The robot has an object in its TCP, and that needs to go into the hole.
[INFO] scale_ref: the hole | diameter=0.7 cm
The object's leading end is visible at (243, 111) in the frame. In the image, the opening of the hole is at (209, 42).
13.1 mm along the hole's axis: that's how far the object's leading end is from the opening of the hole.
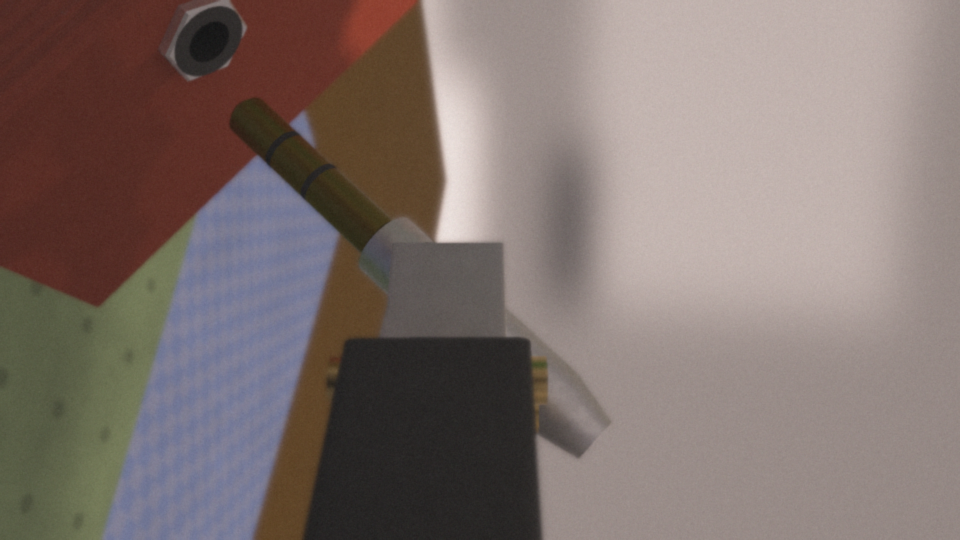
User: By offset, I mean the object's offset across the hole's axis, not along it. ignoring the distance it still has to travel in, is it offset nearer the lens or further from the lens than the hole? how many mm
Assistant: nearer the lens, 0.9 mm
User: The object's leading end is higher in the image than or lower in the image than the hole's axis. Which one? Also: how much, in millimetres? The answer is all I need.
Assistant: 4.3 mm lower
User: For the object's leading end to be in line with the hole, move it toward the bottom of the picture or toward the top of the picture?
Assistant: up
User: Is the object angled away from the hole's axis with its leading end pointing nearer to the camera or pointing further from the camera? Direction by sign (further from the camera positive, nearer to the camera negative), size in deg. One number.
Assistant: 0
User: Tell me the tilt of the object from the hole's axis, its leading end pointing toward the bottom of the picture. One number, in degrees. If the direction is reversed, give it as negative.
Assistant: -1
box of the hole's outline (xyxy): [189, 21, 228, 62]
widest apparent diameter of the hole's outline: 47 px
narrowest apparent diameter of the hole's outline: 32 px
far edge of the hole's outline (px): (220, 52)
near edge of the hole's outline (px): (197, 30)
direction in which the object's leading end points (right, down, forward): [-0.72, -0.64, 0.27]
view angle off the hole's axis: 50°
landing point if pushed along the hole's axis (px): (186, 60)
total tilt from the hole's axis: 1°
